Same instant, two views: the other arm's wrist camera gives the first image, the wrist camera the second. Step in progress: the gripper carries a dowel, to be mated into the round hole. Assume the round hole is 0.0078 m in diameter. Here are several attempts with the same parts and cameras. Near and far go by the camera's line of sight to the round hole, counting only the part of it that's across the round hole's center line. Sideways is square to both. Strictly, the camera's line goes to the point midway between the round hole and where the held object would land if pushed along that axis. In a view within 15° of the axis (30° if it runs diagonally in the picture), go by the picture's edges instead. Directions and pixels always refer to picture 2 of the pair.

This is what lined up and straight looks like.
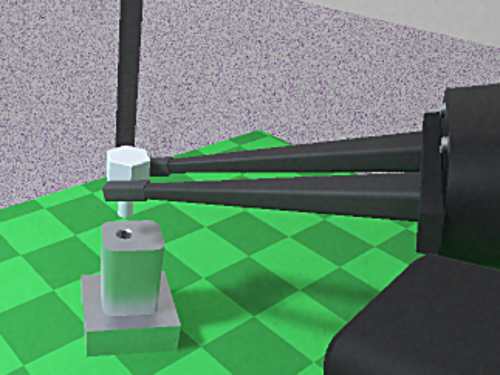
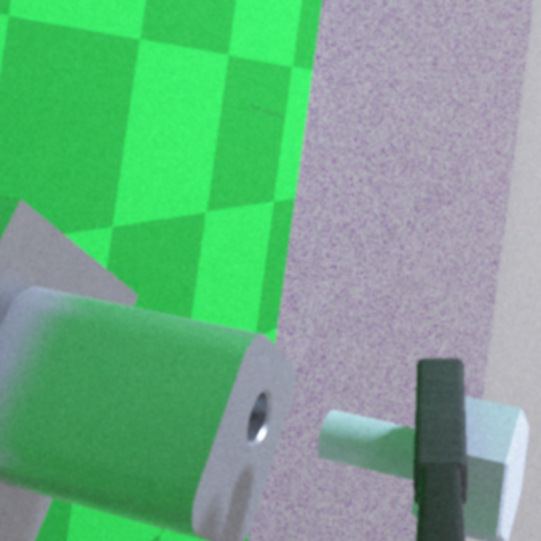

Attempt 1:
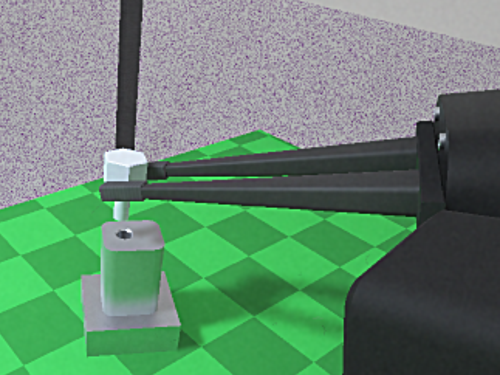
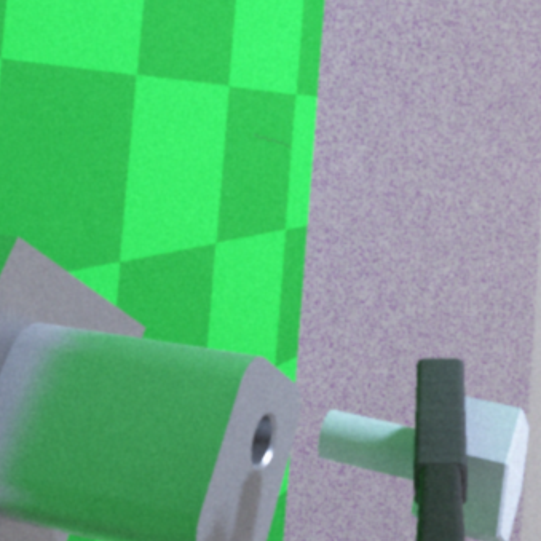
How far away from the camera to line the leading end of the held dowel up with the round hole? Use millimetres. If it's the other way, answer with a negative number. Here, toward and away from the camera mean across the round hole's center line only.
1.5

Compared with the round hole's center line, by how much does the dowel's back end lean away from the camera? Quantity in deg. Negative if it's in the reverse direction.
3

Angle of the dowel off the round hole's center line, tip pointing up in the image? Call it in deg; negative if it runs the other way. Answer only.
3

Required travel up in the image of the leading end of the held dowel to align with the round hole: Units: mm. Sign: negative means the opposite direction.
-2.7
